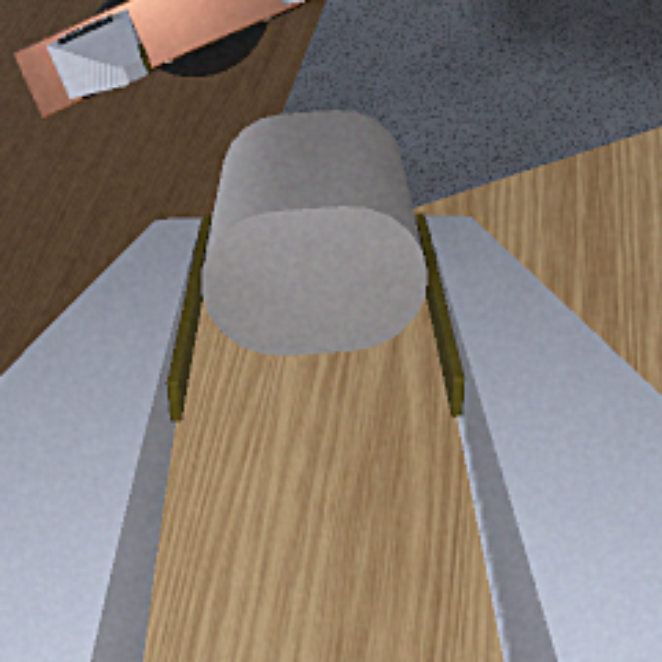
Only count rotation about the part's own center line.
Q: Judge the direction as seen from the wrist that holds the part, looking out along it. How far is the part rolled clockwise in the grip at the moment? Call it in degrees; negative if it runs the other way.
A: -4

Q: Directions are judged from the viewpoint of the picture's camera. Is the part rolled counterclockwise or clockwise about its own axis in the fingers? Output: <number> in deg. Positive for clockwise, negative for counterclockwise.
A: -4

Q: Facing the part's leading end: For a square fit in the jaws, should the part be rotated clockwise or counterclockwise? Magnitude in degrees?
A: counterclockwise, 4 degrees

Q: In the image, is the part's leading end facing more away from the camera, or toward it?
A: away

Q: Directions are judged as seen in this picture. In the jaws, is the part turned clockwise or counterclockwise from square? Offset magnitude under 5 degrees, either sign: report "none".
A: none
